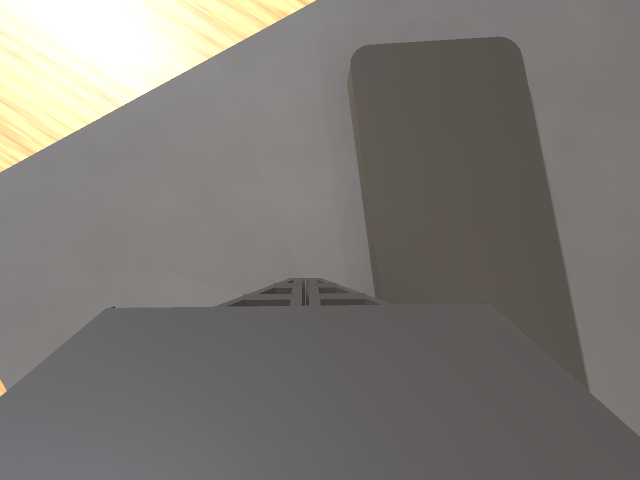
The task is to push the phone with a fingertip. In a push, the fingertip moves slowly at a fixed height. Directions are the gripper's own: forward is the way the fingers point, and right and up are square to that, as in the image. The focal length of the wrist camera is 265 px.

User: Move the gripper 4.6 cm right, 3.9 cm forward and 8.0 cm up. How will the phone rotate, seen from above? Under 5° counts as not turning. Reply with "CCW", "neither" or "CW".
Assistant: CW

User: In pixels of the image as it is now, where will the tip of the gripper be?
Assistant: (411, 92)
